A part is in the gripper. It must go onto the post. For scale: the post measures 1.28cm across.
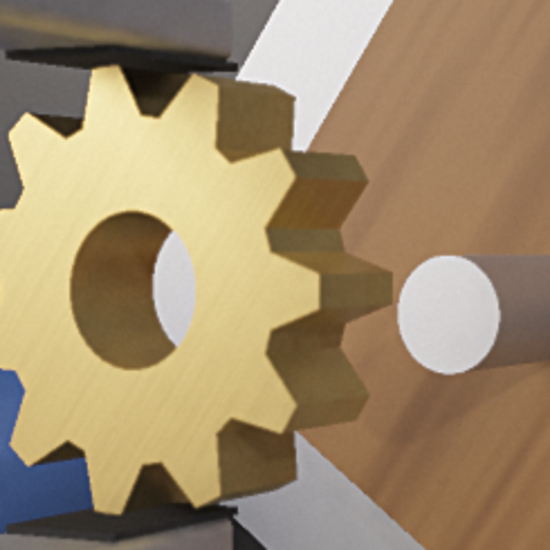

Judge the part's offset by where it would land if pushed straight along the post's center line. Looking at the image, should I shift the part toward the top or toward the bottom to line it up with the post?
Shift it toward the bottom of the image.
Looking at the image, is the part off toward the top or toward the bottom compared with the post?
It's off toward the top of the image.
